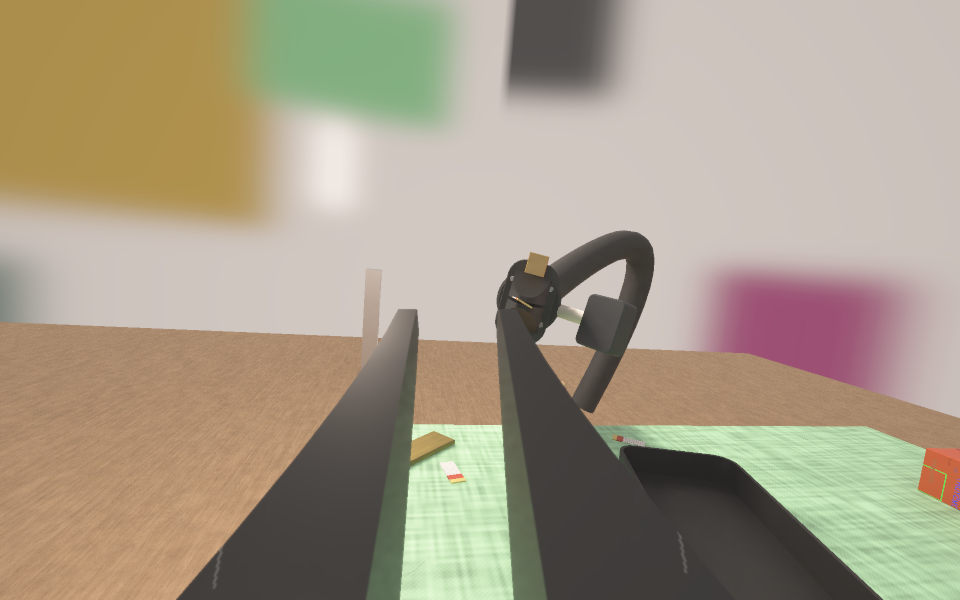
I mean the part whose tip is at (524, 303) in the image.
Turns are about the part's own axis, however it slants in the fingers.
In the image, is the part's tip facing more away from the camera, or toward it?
Toward
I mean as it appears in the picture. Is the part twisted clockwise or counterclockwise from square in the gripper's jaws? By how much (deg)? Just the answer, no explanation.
16 degrees clockwise
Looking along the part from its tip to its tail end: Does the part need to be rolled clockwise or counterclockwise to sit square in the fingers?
Counterclockwise
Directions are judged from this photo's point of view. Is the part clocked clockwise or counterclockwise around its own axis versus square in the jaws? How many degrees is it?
16 degrees clockwise
